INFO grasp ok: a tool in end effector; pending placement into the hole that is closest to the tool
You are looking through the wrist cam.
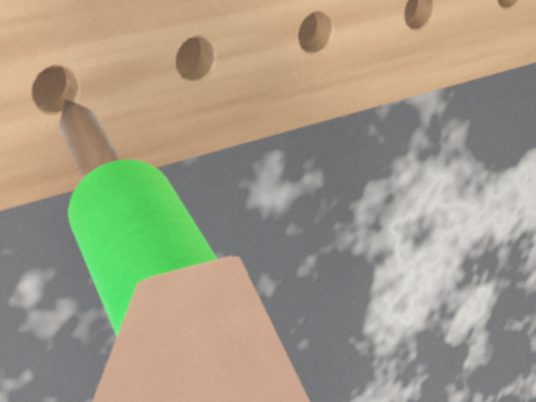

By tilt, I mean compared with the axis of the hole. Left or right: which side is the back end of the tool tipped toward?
Left
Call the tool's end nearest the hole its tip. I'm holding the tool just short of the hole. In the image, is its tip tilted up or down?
Up
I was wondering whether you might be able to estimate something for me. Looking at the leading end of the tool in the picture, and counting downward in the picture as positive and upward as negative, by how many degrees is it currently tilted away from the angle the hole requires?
-5°
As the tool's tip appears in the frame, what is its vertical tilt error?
Tip tilted up
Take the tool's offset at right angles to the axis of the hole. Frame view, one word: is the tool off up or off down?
down
